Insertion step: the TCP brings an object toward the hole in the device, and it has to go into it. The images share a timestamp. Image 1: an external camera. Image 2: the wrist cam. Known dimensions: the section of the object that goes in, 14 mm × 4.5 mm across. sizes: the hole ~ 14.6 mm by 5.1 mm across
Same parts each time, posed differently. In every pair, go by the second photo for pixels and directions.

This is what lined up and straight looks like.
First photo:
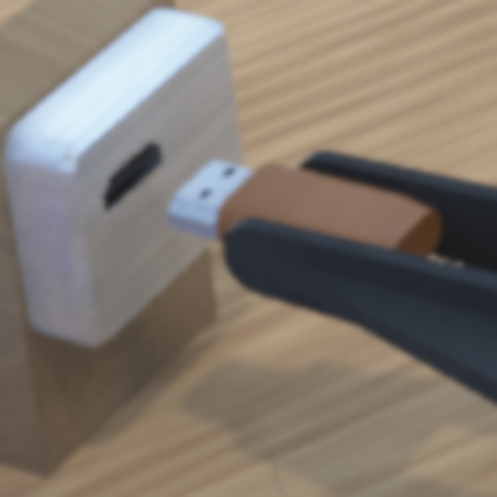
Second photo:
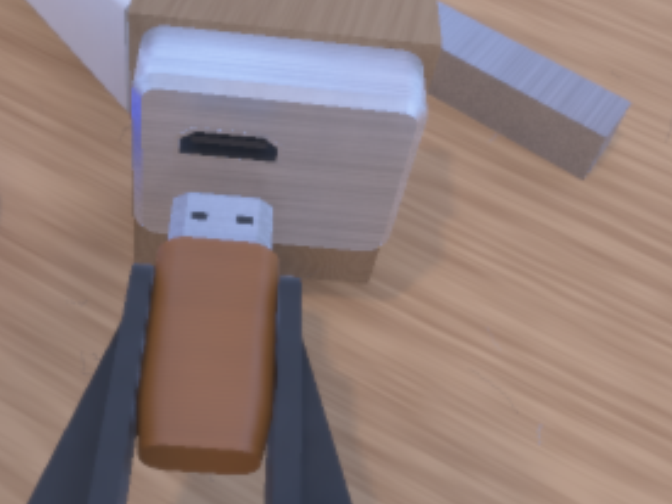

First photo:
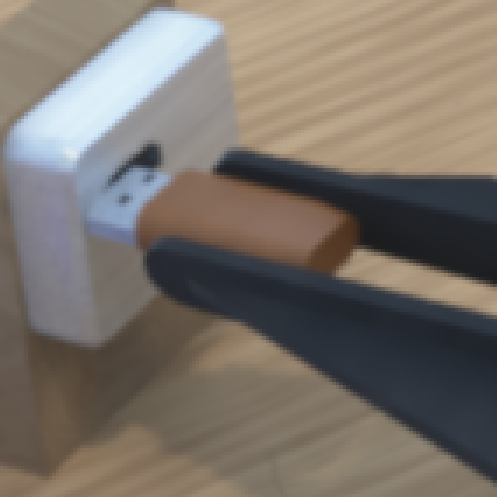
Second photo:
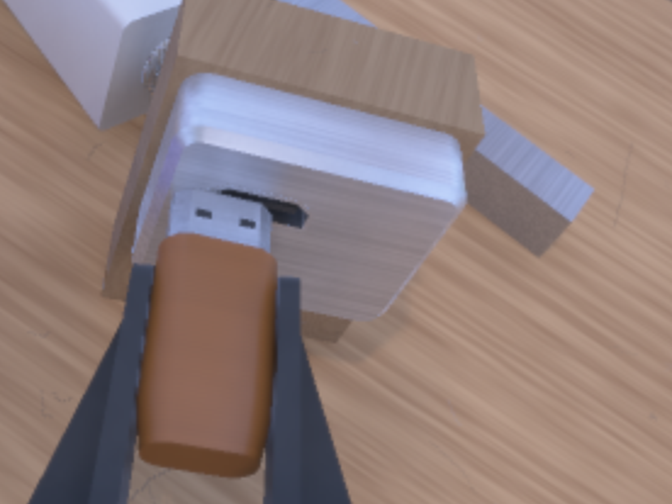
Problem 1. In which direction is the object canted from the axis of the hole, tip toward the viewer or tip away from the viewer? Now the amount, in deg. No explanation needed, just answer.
0°
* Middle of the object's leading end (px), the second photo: (223, 204)
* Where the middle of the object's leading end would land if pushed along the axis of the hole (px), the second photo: (223, 203)
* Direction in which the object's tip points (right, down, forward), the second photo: [0.03, -0.77, 0.64]
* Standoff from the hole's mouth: 0 mm
